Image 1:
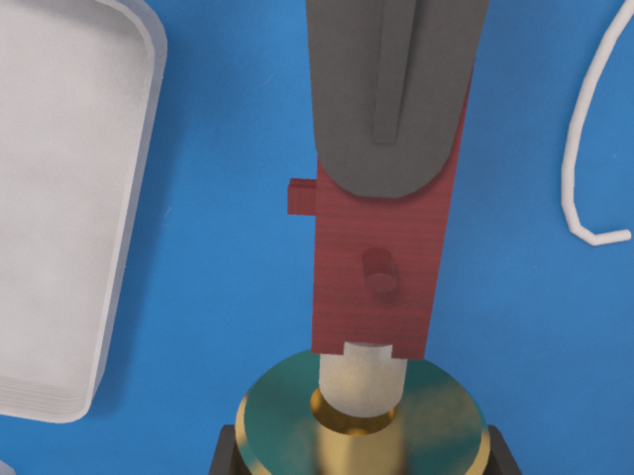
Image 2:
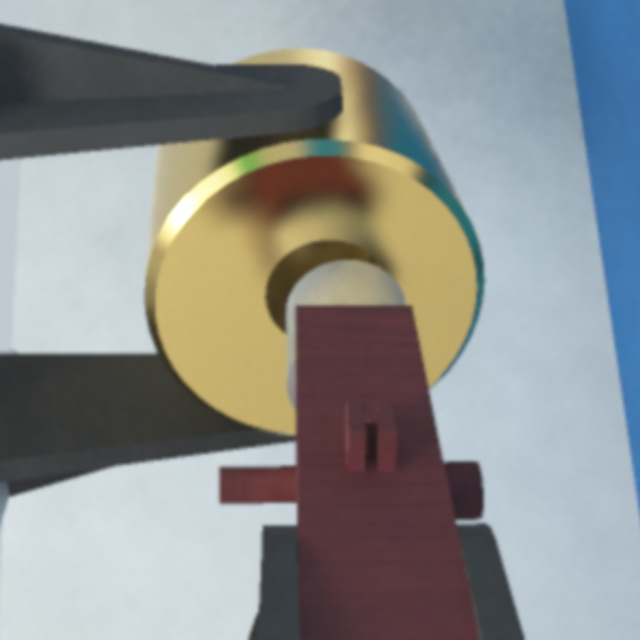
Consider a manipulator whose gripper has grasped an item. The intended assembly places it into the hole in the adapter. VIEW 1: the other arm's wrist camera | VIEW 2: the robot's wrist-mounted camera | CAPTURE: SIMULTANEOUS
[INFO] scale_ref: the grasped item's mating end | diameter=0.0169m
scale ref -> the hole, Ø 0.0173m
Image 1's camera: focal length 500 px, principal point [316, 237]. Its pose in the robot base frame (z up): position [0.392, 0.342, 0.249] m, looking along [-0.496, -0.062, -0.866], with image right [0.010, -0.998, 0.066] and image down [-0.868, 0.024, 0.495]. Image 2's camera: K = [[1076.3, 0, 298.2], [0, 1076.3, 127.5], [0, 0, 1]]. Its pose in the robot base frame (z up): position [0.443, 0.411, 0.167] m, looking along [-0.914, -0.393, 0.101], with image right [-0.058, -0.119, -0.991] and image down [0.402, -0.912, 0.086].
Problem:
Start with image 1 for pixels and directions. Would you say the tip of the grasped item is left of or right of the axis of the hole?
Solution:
Right
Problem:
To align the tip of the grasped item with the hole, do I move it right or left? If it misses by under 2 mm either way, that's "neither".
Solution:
neither
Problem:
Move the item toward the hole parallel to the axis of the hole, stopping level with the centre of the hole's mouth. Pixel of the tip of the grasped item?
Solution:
[360, 395]
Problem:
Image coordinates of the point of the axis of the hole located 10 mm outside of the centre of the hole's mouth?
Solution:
[354, 361]
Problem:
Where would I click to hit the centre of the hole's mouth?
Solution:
[353, 403]
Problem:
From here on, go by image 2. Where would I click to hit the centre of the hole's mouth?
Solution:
[326, 293]
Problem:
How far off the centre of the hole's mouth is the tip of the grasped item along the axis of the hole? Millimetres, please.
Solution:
1.9 mm
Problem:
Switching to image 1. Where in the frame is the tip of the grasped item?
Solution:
[360, 387]
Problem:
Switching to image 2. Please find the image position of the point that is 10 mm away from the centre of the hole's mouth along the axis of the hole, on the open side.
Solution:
[334, 333]
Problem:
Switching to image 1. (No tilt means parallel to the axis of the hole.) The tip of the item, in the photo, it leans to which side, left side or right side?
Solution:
left
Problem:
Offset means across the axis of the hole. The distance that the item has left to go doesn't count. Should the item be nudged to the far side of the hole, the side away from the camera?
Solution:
No
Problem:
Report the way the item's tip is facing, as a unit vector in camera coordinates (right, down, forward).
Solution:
[-0.04, 0.90, 0.43]
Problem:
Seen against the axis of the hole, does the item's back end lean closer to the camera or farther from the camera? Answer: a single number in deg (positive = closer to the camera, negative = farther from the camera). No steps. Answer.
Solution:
4
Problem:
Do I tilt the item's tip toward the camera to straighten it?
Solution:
Yes.
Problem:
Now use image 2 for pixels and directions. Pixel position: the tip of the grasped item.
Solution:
[346, 308]
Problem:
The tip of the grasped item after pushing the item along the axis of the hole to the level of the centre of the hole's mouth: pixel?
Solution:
[344, 301]
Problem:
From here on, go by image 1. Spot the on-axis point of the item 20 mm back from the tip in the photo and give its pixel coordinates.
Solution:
[368, 304]
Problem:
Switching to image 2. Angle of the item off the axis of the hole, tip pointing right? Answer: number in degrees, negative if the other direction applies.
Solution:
5
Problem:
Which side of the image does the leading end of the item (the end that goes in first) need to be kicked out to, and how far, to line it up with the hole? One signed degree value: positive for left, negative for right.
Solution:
5°
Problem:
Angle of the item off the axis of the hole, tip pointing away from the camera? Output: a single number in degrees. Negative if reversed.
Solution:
-1
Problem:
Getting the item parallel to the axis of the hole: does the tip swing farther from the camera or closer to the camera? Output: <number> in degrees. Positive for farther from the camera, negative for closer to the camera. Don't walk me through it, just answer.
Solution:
1
